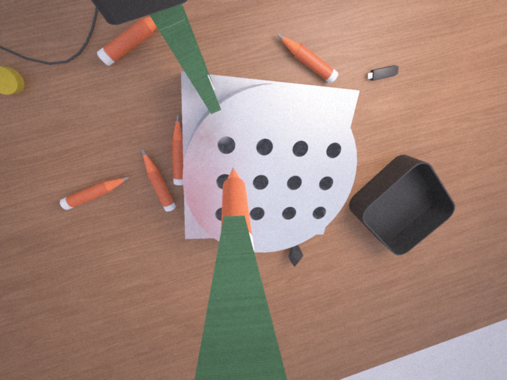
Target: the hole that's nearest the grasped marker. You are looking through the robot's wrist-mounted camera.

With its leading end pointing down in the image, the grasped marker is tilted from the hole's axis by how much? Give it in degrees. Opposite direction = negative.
-5

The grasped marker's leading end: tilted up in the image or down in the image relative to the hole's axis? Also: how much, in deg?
5° up
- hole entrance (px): (226, 145)
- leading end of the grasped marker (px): (233, 168)
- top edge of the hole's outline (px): (226, 136)
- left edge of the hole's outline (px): (217, 145)
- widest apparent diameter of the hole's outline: 18 px
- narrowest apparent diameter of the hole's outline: 17 px
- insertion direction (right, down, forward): [-0.19, -0.41, 0.89]

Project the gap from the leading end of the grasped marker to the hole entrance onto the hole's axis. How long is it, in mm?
Unclear from nearly end-on: roughly 51 to 80 mm. A look from the side would help.
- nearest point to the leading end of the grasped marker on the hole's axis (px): (234, 166)
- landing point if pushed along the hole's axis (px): (225, 146)
